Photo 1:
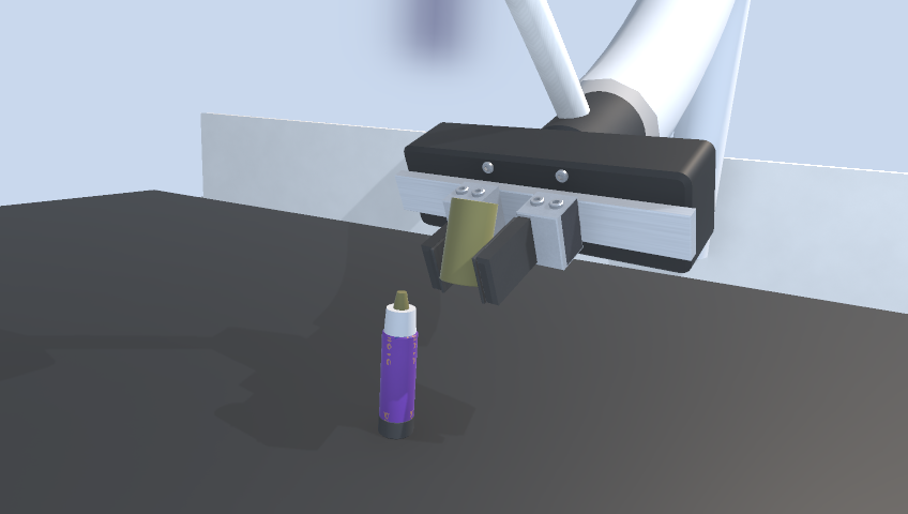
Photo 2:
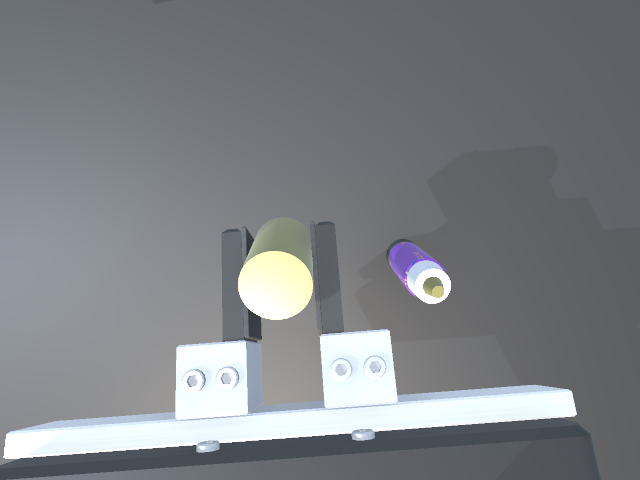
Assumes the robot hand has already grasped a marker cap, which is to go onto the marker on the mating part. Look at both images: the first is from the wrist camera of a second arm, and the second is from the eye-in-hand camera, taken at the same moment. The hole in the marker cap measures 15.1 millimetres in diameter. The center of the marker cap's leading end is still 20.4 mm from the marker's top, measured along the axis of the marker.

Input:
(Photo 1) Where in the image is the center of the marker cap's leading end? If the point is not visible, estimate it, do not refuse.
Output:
x=462, y=282

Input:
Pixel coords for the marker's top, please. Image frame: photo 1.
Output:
x=401, y=291

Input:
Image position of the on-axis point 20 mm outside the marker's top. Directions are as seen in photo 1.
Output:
x=403, y=248

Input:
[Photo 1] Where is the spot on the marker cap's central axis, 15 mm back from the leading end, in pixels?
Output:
x=468, y=241

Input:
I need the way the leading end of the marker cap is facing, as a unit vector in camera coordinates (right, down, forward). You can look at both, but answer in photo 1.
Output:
[-0.15, 0.98, 0.10]

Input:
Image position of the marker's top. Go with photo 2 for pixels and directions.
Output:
x=438, y=291

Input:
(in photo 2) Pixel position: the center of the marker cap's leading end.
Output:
x=284, y=245

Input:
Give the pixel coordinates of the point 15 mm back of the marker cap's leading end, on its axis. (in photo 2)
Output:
x=280, y=263

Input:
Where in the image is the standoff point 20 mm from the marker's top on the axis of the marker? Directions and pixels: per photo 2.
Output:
x=455, y=310

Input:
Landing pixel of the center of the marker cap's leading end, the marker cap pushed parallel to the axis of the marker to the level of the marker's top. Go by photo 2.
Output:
x=289, y=235

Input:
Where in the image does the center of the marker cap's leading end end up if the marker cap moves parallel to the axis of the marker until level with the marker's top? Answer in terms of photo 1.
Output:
x=459, y=334

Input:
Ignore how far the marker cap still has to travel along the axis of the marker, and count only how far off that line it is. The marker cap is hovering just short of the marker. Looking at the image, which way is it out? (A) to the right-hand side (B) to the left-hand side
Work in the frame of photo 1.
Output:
A

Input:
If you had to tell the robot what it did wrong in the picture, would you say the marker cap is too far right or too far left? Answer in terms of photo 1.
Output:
I'd say it's too far right.

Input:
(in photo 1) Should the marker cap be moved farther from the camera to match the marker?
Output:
Yes

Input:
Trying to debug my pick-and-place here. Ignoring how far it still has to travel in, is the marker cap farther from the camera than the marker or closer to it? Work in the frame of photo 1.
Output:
Closer

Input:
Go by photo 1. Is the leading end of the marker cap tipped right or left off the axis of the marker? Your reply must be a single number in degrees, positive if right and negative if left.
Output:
-5

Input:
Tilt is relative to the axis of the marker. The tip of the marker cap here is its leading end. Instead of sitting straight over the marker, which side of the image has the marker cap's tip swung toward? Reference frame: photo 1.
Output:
Left

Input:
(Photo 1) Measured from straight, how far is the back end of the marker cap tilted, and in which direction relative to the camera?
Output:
8°, away from the camera

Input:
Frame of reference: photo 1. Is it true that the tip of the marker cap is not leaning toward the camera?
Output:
No

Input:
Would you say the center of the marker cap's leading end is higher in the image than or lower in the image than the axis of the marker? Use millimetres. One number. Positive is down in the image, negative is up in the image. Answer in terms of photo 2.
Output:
-19.8

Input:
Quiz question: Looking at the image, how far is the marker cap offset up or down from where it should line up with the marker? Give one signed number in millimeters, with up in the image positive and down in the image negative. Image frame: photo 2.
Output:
+19.8 mm
